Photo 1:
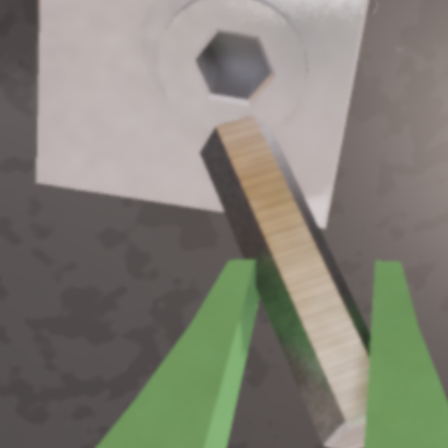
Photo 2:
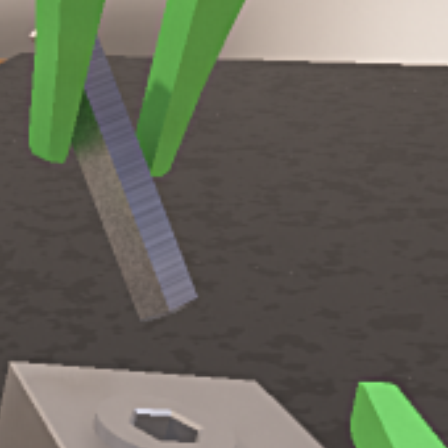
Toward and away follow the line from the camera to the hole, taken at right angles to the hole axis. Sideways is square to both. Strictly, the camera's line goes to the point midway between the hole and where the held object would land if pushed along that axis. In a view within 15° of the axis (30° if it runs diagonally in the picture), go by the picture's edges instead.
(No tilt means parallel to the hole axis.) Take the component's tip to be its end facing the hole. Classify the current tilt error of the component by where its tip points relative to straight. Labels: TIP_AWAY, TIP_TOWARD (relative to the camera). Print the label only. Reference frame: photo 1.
TIP_TOWARD
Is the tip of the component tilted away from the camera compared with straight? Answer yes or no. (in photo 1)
no
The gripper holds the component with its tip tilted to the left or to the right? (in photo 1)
The tip is tilted to the left.
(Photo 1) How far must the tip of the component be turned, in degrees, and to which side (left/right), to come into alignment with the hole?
30 degrees, right
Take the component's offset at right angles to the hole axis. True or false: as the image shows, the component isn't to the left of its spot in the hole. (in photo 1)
True
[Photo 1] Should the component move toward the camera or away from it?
toward
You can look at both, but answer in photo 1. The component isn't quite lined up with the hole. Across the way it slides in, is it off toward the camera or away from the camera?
away
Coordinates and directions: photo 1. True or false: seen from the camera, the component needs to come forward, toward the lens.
True
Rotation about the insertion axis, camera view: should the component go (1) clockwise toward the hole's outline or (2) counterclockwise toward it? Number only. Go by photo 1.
1
